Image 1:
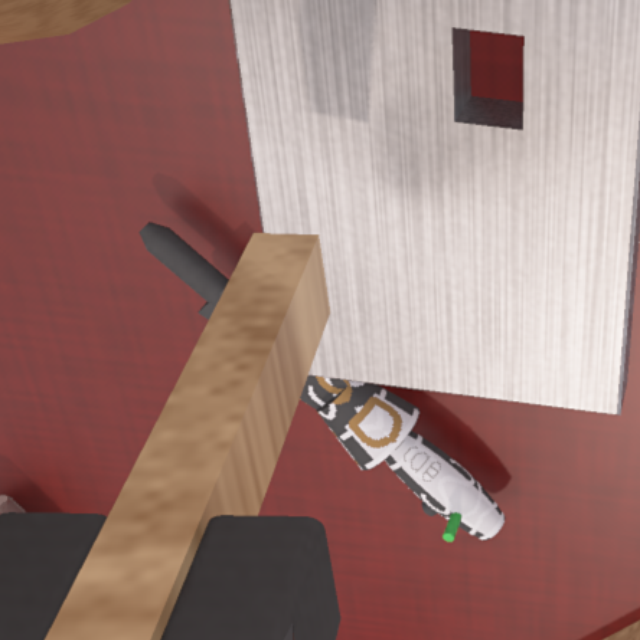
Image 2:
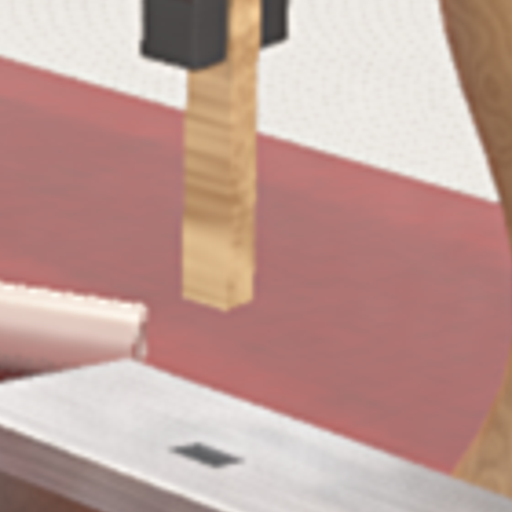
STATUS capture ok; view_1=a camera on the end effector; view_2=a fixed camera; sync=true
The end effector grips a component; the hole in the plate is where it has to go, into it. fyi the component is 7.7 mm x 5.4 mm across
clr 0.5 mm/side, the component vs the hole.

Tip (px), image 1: [293, 272]
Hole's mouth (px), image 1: [488, 80]
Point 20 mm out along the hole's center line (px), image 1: [429, 175]
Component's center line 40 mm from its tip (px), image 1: [141, 627]
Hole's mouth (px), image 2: [206, 455]
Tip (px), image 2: [217, 298]
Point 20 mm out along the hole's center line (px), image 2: [224, 306]
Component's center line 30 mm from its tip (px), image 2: [222, 81]
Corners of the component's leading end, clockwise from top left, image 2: [182, 297], [208, 286], [252, 300], [226, 311]
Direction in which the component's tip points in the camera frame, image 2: [-0.01, 0.90, 0.44]
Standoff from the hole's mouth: 16.1 mm
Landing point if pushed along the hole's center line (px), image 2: [203, 414]
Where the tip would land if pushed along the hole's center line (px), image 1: [353, 190]

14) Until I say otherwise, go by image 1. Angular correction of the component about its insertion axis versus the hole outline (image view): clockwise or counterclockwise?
clockwise

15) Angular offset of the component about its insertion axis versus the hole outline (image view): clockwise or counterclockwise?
counterclockwise

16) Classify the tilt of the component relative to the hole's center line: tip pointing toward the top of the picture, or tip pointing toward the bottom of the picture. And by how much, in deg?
Up, 1°

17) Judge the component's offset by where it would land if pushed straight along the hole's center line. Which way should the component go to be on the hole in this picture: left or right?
right

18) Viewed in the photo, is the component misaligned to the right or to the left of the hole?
Left

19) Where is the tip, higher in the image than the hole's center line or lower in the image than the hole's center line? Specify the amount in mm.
Lower, 11.5 mm

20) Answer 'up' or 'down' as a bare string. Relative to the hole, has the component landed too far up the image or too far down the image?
down

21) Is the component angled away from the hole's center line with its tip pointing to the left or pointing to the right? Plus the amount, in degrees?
Left, 8°

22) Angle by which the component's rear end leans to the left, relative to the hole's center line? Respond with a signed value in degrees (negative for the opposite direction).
-8
